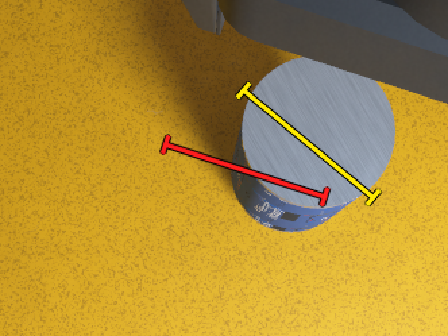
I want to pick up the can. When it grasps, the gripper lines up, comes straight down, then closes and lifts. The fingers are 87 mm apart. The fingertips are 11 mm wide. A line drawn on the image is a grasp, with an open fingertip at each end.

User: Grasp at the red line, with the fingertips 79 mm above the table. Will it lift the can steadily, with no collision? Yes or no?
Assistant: No
